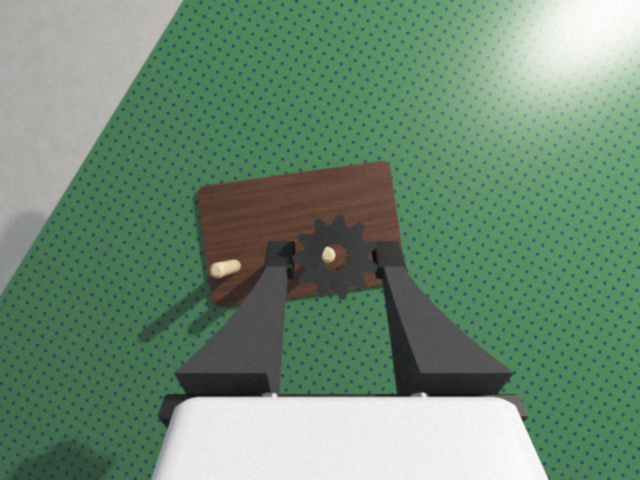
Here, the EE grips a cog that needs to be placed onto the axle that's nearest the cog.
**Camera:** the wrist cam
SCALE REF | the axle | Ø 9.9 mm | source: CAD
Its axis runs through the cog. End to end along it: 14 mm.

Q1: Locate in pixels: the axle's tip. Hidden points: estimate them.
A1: (327, 255)
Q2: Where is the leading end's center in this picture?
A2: (334, 255)
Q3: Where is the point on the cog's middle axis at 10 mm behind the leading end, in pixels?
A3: (335, 256)
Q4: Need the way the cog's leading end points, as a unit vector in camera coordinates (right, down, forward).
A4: [0.00, -0.01, 1.00]
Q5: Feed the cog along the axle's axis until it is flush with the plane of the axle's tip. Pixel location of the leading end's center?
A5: (329, 251)
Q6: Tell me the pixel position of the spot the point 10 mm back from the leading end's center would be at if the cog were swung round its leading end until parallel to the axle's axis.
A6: (335, 256)
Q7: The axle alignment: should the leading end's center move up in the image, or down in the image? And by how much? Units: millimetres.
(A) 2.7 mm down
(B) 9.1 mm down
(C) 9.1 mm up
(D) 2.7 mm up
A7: A
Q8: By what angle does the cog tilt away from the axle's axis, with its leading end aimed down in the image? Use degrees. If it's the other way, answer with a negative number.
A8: -1
